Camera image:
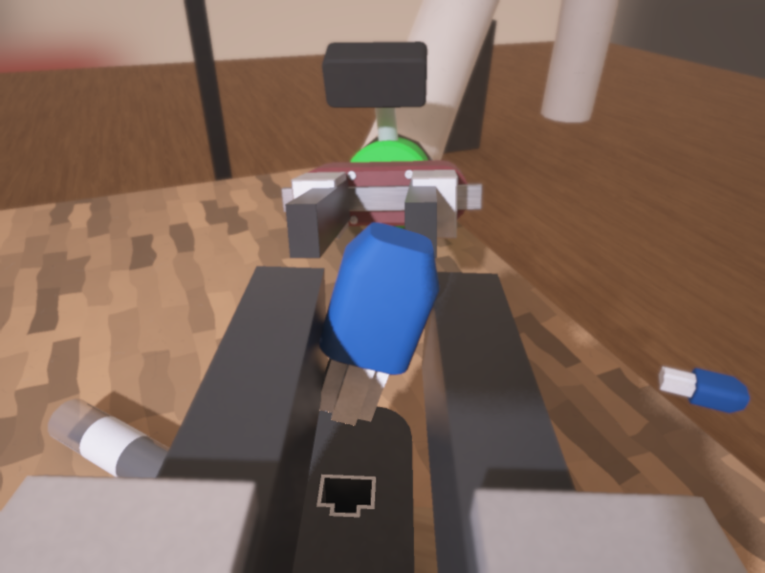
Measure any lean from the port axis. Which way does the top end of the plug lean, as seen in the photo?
Right

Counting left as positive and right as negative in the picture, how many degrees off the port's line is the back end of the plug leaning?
-16°

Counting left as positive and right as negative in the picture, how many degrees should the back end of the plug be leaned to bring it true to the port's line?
16°

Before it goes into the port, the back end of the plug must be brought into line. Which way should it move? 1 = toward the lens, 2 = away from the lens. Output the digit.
1
